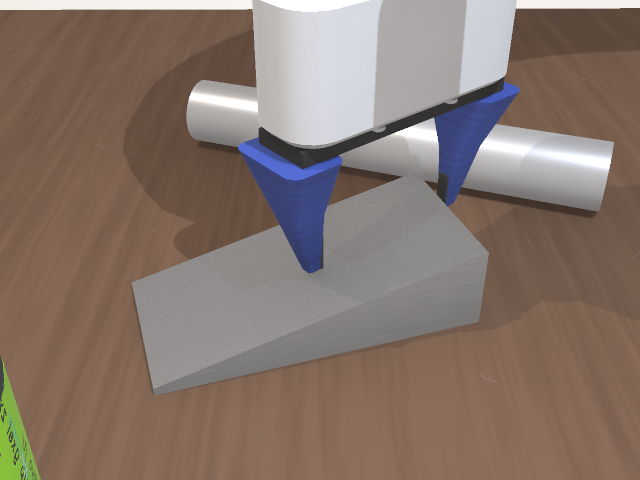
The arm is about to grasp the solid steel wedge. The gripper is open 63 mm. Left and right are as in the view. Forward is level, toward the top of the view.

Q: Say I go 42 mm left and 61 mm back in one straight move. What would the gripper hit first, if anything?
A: The solid steel wedge
